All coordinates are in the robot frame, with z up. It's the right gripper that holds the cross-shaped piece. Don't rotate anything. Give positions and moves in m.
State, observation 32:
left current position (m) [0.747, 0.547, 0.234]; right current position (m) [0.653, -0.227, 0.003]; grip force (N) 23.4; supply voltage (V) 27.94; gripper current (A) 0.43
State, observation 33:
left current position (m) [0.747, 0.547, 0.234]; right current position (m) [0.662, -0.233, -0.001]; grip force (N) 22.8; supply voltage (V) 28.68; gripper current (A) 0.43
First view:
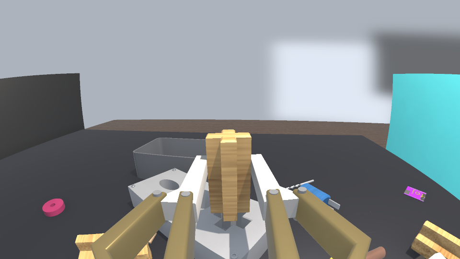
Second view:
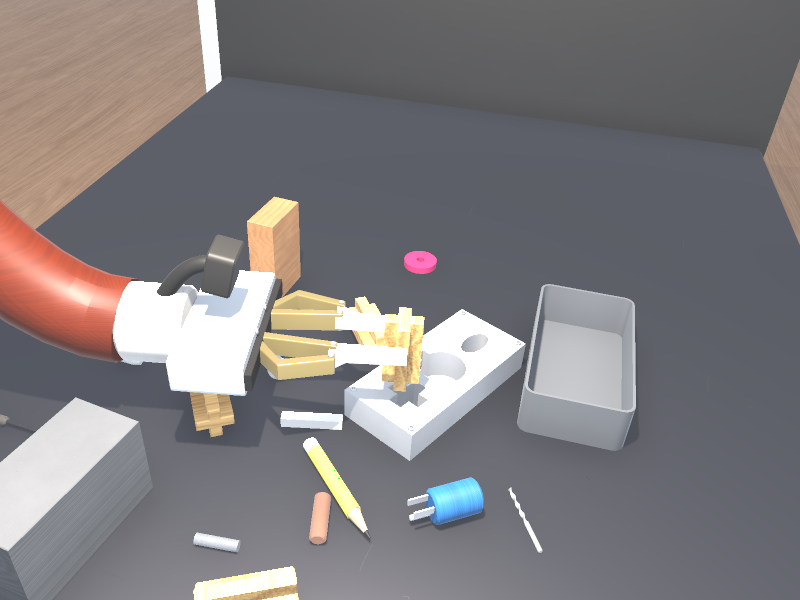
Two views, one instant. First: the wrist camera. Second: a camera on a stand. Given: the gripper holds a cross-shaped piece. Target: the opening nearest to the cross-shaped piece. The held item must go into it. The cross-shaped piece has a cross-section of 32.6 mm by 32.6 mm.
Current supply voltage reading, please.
28.68 V
